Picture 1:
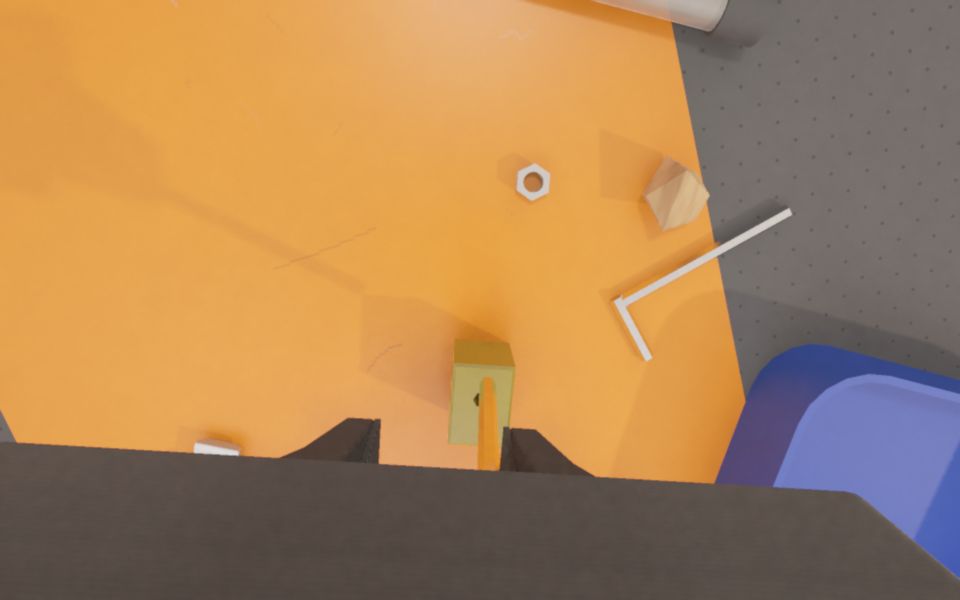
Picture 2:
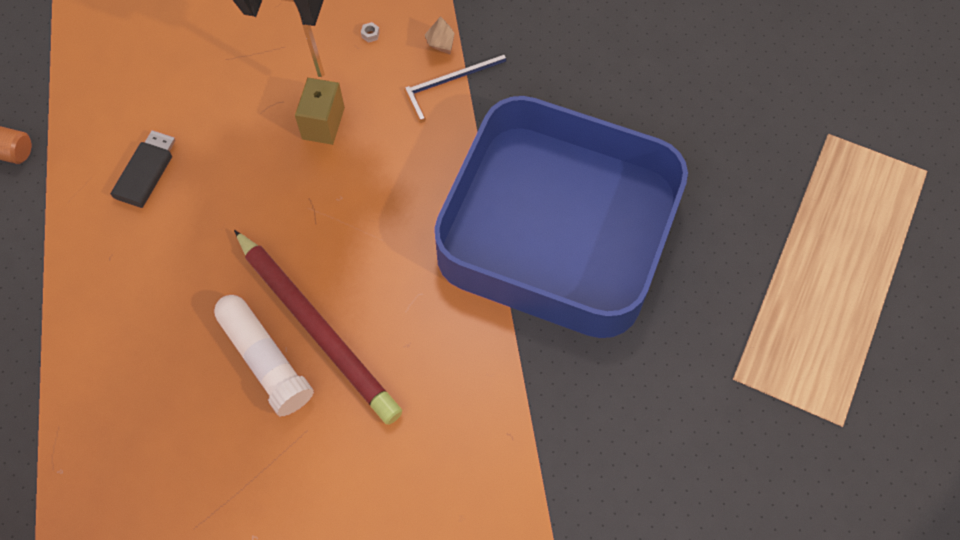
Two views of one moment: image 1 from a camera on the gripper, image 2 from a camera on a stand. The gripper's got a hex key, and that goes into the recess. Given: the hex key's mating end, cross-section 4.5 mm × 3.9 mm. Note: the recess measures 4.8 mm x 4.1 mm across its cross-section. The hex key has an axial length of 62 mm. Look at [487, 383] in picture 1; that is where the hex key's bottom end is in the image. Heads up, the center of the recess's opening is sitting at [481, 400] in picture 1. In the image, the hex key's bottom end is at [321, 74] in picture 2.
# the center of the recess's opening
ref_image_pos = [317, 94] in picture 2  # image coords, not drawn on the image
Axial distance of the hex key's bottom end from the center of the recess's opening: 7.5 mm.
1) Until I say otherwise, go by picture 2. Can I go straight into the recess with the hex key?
No. Shift the hex key 4.5 mm left and 6.7 mm toward the camera. Then push it straight in.
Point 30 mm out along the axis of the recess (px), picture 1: [484, 447]
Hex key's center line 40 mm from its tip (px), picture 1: [488, 448]
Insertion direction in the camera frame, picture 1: [-0.03, -0.22, 0.98]
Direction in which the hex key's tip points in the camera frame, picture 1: [0.01, -0.20, 0.98]
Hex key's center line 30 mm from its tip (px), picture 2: [310, 38]
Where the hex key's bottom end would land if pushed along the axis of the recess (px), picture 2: [323, 82]
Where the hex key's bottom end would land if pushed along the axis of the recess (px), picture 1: [486, 374]
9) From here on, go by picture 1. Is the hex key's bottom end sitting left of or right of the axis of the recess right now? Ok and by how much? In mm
Right, 2.3 mm
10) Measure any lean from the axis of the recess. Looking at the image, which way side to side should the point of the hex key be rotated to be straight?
Left
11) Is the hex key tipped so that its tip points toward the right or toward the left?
Its tip points toward the right.
